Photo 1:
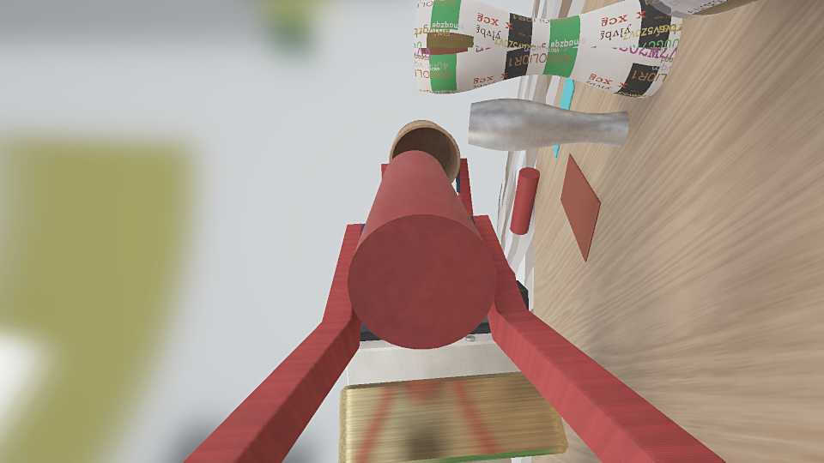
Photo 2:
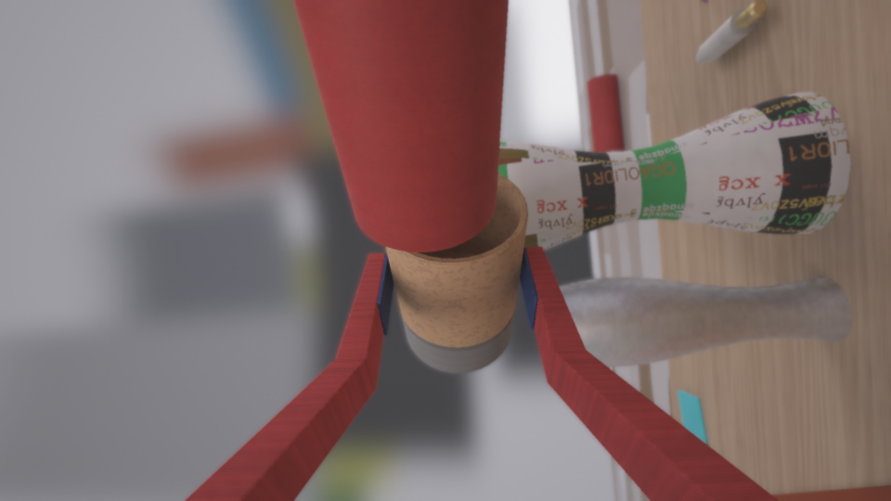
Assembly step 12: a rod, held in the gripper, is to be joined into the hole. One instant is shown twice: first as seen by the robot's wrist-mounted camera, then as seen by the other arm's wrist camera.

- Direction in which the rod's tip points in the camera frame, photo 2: [0.04, 0.67, 0.74]
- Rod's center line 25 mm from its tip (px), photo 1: [415, 194]
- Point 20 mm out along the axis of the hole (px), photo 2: [449, 124]
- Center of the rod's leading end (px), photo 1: [414, 182]
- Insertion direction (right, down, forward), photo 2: [0.05, 0.67, 0.74]
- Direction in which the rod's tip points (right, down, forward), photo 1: [-0.01, -0.31, 0.95]
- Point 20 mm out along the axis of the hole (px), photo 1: [426, 168]
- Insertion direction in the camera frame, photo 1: [-0.01, -0.32, 0.95]
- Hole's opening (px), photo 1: [424, 161]

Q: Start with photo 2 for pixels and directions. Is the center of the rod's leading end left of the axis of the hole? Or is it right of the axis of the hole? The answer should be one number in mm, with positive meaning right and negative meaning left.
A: -5.5
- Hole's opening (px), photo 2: [453, 207]
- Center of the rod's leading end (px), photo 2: [425, 199]
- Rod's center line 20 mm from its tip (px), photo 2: [414, 99]
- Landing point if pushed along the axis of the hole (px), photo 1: [414, 178]
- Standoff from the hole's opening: 8.9 mm

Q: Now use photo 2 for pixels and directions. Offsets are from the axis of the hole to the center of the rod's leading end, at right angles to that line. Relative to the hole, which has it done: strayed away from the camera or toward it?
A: toward

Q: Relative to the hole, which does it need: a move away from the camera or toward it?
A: away
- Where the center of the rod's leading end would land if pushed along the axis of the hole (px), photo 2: [428, 232]
